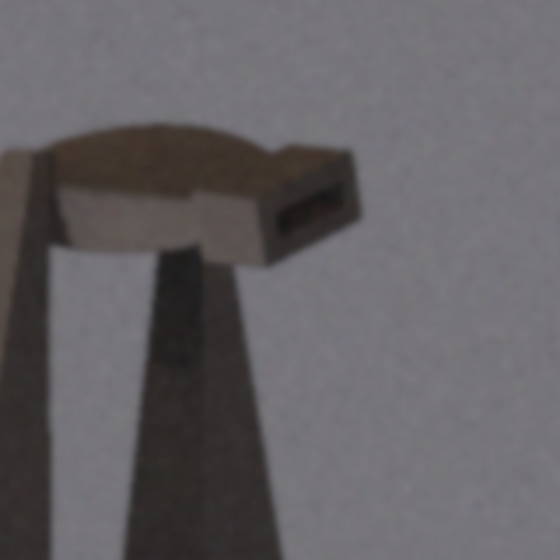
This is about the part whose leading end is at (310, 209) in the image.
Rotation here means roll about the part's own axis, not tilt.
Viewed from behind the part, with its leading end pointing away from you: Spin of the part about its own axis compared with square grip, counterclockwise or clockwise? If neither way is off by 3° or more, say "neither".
clockwise
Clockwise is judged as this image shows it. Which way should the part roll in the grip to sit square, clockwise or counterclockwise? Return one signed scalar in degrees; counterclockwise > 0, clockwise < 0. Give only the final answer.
-18
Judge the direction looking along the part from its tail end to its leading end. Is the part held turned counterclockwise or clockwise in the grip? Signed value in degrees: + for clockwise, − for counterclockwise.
18
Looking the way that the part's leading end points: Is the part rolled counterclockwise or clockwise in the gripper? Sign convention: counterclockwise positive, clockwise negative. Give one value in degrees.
-18
